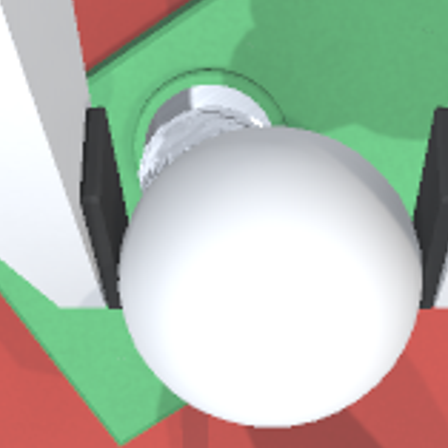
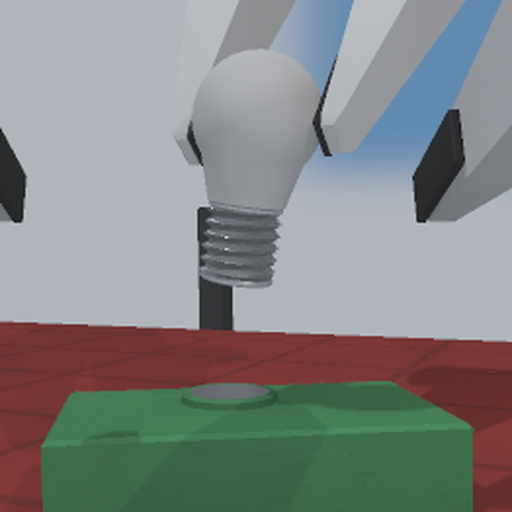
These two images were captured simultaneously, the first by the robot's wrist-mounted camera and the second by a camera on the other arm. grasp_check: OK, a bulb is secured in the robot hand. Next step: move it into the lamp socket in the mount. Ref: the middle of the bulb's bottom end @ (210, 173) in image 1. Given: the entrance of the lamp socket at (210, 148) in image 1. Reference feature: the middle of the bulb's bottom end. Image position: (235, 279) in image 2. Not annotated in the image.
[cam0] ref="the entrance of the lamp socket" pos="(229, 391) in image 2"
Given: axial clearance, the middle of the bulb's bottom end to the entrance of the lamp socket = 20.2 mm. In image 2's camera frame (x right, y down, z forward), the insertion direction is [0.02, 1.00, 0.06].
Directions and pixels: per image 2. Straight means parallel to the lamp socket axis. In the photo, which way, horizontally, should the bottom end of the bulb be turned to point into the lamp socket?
Right
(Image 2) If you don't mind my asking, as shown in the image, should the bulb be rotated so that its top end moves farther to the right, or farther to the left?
Its top end should move 8.5° farther to the left.
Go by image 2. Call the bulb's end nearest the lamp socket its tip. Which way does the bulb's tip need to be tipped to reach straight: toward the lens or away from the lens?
Toward the lens, by 8.4°.
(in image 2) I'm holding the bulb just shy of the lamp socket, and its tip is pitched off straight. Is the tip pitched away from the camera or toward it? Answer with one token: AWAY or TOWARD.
AWAY
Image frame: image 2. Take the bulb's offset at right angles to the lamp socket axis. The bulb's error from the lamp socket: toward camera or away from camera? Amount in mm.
Away from camera, 1.1 mm.
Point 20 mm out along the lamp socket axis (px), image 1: (201, 190)
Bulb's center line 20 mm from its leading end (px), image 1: (249, 239)
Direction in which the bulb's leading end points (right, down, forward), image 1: [-0.20, -0.45, 0.87]
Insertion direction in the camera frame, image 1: [0.00, -0.40, 0.92]
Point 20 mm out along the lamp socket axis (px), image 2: (227, 281)
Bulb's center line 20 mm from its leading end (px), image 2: (250, 169)
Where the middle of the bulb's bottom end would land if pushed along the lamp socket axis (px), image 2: (237, 389)
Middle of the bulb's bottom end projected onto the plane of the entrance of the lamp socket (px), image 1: (218, 133)
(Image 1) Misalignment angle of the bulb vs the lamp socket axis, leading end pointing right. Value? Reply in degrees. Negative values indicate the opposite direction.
-11.4
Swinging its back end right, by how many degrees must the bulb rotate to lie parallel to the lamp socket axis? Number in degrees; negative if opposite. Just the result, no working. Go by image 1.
-11.4
